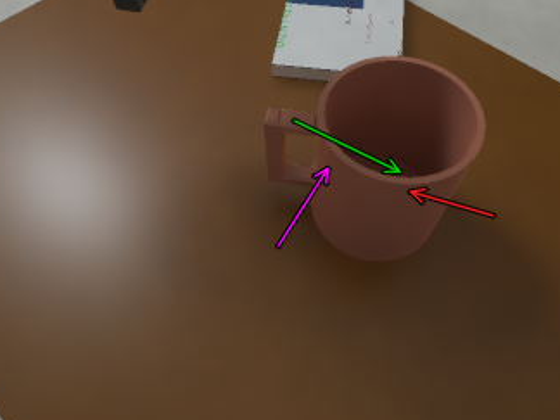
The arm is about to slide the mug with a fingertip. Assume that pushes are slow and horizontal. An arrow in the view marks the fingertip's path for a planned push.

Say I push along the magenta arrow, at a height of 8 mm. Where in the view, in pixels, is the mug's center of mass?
[372, 170]

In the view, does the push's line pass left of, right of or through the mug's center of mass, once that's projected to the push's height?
Left of it

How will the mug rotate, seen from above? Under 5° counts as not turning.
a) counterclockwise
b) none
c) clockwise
c
